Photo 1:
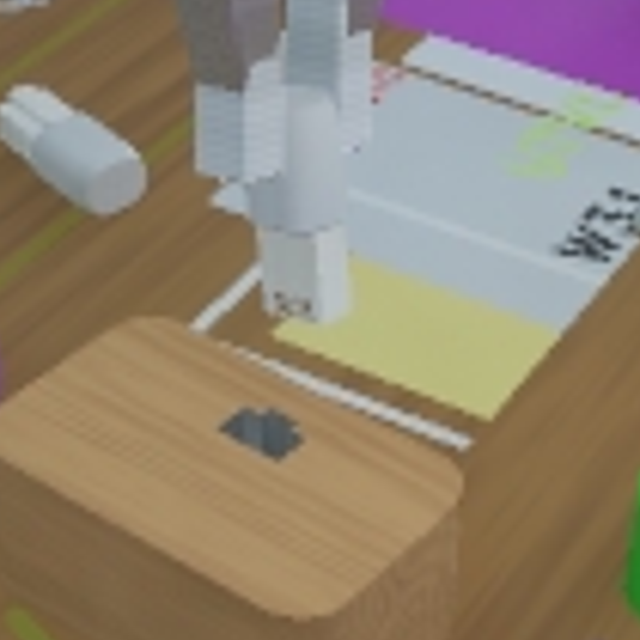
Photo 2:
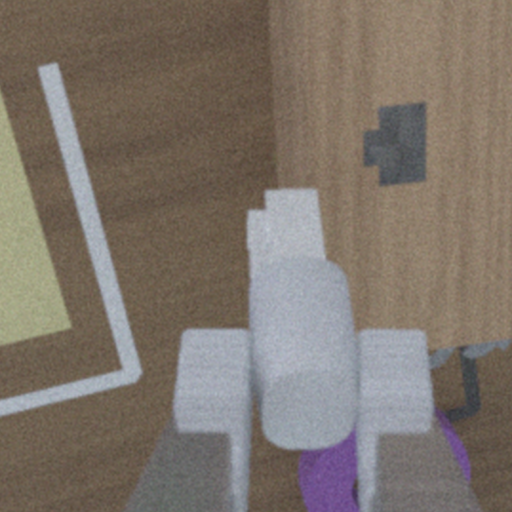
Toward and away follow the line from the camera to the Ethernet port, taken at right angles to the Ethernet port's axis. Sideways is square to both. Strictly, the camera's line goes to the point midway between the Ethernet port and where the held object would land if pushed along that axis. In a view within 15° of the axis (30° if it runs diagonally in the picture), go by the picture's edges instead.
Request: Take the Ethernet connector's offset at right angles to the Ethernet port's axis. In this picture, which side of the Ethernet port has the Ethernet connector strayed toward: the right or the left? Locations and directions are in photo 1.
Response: It has strayed toward the right.
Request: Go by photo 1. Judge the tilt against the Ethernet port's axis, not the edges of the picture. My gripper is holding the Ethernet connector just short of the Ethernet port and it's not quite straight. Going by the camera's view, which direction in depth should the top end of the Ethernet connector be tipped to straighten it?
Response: Toward the camera
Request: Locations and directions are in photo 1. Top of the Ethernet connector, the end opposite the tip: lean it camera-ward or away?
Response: Camera-ward
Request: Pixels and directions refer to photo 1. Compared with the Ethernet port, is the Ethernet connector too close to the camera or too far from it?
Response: Too far
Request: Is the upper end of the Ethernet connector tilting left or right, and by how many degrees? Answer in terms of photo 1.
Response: Left, 7 degrees
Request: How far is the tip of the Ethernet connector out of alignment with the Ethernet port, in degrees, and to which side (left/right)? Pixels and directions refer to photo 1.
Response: 7 degrees, right
